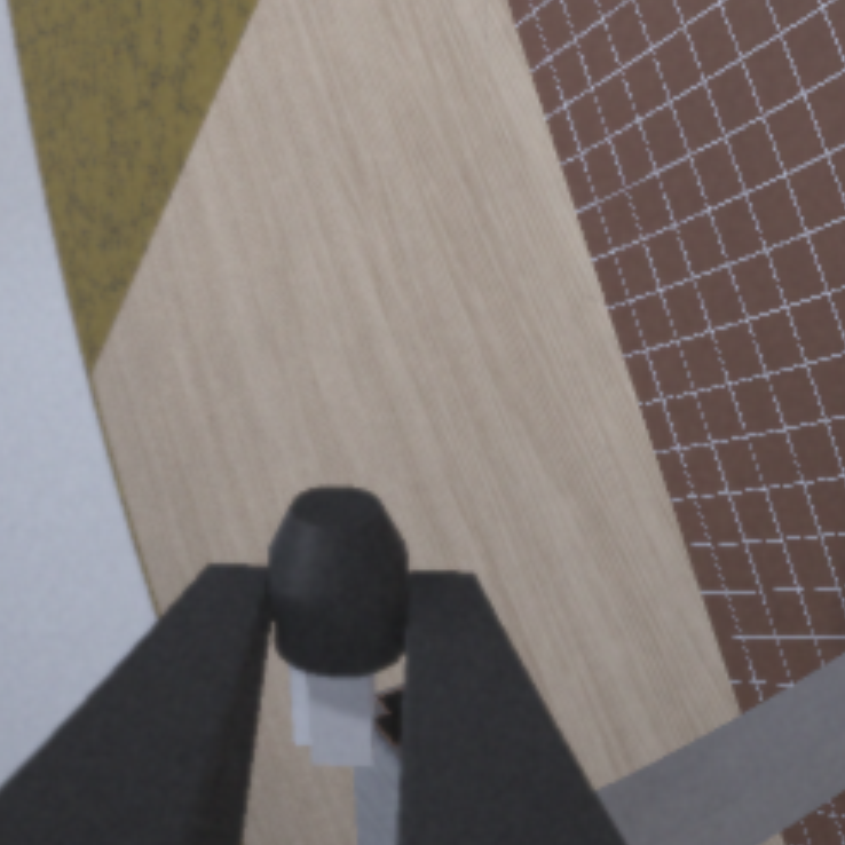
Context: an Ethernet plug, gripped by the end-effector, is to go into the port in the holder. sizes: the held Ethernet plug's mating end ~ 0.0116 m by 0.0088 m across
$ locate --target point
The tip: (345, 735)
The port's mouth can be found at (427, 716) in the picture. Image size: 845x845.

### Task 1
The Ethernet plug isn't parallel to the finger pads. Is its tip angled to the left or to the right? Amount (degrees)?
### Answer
0.0°
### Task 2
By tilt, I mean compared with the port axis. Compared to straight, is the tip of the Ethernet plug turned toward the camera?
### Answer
Yes
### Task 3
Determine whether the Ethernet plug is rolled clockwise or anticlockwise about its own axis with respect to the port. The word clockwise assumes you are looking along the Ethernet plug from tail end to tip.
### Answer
clockwise
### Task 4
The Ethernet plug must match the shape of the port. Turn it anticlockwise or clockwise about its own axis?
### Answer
anticlockwise
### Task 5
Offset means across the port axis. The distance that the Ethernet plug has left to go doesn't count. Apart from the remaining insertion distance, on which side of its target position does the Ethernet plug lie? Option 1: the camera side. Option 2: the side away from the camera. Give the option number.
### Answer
1
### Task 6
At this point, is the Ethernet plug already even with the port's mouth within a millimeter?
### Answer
yes
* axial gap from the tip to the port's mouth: 0.6 mm
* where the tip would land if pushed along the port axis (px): (345, 738)
